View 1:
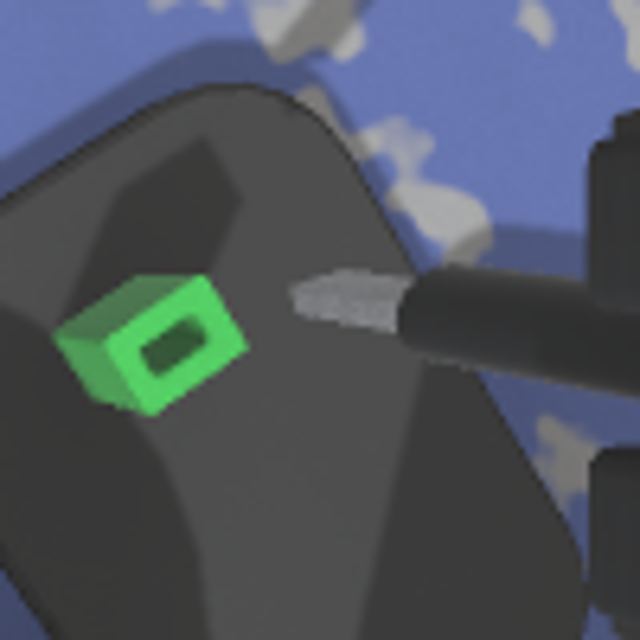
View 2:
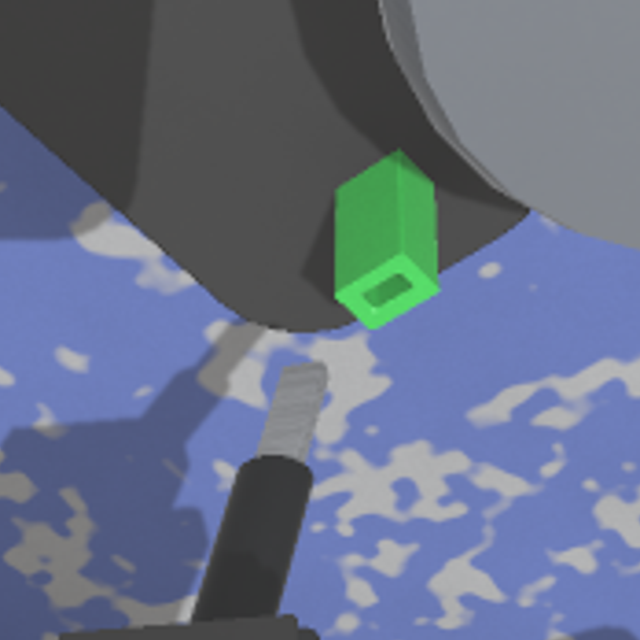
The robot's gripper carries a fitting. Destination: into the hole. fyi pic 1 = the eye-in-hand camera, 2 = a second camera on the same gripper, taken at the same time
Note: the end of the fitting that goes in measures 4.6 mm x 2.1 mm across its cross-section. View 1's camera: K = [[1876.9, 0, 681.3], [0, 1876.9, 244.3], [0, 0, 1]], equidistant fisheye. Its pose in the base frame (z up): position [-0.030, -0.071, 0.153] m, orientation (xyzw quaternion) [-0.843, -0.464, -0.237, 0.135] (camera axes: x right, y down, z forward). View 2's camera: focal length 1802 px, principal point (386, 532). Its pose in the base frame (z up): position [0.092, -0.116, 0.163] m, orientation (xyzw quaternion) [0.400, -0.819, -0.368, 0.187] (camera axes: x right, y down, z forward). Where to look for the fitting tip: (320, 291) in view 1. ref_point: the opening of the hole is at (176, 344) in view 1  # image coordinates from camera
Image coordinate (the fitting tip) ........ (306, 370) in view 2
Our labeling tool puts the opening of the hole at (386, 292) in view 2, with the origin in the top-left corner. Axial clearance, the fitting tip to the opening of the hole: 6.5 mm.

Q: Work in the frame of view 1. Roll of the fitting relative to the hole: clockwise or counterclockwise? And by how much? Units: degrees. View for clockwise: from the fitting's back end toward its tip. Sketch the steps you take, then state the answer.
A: Across its tip, its midline runs from (317, 277) to (323, 306)
Matched to the hole, that would run from (313, 278) to (327, 304)
So it's rolled about 19° clockwise
Final answer: 19° clockwise

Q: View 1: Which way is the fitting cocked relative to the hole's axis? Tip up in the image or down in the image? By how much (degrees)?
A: 3° up

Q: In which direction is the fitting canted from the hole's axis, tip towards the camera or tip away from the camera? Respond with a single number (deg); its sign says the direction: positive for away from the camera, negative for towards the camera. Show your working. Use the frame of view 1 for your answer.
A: If it were straight, the fitting would be seen about 21° from end-on
It's seen about 31° from end-on
Its back end leans 31 - 21 = 10° away from the camera, so its tip points towards the camera
Final answer: -10

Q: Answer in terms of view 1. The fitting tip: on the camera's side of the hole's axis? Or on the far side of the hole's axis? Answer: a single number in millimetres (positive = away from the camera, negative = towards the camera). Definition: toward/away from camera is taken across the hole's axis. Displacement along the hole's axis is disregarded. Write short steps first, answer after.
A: View 1: tip at (320, 291), hole at (176, 344)
View 2: tip at (306, 370), hole at (386, 292)
Let g be the gap along the axis, d the offset away from view 1's camera, and s the offset downward in view 1
s ≈ -4.6 mm
In view 1 it looks 9.4 mm out along the axis: 0.28 g + 0.96 d + 0.06 s = 9.4
In view 2 it looks 7.6 mm out along the axis: 0.66 g - 0.01 d - 0.75 s = 7.6
Solving: g = 6.4 mm, d = 8.2 mm
Final answer: +8.2

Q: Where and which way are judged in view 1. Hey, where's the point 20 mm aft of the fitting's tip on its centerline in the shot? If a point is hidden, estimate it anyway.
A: (486, 318)

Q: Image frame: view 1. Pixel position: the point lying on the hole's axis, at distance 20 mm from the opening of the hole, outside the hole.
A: (267, 358)

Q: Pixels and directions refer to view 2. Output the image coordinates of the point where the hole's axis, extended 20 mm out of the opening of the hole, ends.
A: (389, 434)

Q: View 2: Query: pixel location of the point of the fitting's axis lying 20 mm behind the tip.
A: (265, 510)

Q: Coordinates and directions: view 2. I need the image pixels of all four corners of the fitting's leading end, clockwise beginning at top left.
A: (281, 366), (324, 359), (331, 375), (289, 382)

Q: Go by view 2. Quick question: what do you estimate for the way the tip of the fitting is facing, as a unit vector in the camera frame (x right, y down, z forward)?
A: [0.16, -0.71, 0.69]

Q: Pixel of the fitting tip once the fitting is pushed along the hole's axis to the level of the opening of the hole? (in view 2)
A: (307, 327)

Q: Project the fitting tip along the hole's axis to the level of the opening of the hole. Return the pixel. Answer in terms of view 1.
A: (289, 290)

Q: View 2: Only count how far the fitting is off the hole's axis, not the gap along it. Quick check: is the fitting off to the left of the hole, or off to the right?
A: It's off to the left.

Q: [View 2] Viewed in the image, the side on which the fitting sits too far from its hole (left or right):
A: Left
